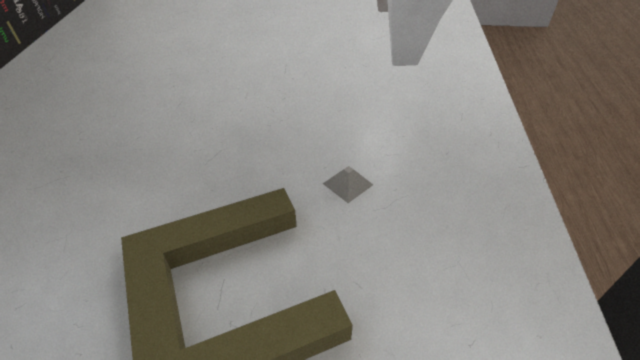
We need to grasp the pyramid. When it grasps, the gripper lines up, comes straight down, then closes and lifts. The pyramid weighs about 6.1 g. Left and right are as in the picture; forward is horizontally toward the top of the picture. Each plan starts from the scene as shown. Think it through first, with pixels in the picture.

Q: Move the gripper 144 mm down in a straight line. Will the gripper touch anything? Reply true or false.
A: Path of the gripper's tip: [395, 35] to [375, 191]
Height above the table: 130 mm to -14 mm
After 130 mm, a finger hits the table at [367, 153].
Answer: true

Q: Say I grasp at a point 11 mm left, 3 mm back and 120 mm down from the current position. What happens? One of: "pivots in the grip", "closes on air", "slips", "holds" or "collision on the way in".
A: Open fingertips: [361, 148] and [368, 206]
Their height above the table: 9 mm
Way in: clear.
The fingers overlap it by 5 mm from their tips.
They meet a corner or a slope.
That's too steep for friction to hold.
Answer: slips
